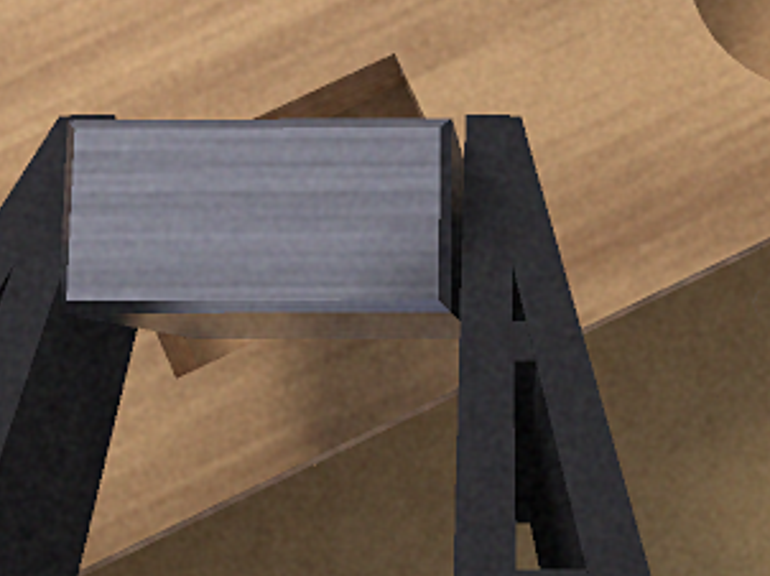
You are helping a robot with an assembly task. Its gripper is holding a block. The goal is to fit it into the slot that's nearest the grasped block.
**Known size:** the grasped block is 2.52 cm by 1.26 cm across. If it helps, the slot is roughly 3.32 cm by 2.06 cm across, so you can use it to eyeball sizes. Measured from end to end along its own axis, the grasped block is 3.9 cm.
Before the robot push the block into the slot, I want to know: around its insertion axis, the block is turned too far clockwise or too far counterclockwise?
Too far clockwise

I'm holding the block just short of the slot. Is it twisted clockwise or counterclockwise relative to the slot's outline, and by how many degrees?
Clockwise, 25.5 degrees.

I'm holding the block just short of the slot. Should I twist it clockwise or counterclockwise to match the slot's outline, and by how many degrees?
Counterclockwise, 25.5 degrees.

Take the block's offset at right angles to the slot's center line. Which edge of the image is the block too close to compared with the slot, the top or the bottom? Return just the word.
bottom

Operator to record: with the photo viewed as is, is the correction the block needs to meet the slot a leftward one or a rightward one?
Leftward

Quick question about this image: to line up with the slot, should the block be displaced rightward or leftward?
It should be displaced leftward.

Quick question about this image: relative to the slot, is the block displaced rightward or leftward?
It's displaced rightward.
